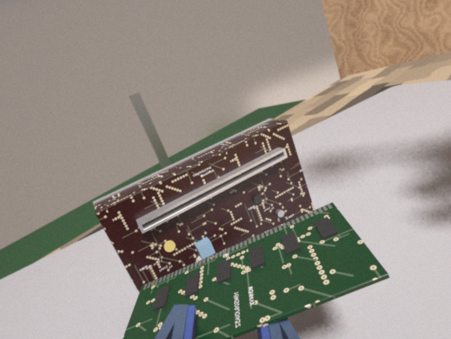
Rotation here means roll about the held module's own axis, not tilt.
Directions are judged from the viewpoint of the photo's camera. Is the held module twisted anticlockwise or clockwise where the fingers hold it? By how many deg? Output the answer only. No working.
26 degrees anticlockwise

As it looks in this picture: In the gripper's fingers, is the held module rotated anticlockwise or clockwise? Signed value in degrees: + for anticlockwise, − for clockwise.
+26

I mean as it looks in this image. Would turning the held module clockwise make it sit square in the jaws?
yes

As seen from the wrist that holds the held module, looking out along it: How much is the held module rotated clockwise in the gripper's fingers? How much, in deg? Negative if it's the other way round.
-26
